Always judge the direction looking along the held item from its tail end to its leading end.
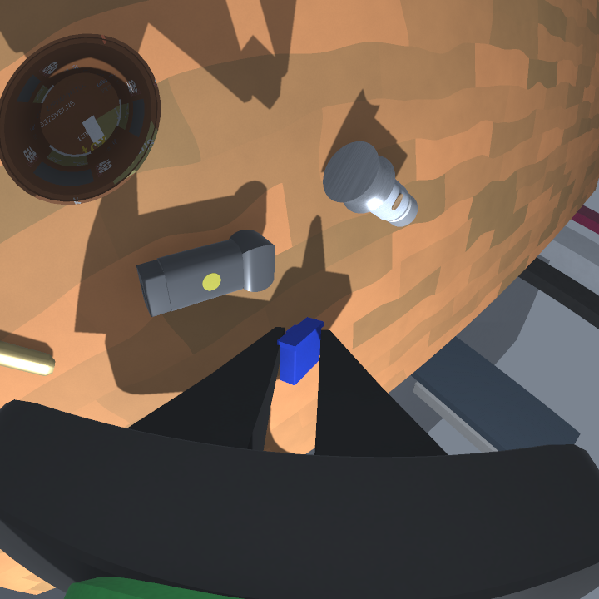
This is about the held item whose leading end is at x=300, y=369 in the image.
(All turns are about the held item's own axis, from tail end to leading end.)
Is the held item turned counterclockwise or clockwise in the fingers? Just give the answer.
Clockwise
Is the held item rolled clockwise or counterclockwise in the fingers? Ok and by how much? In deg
Clockwise, 25.4°
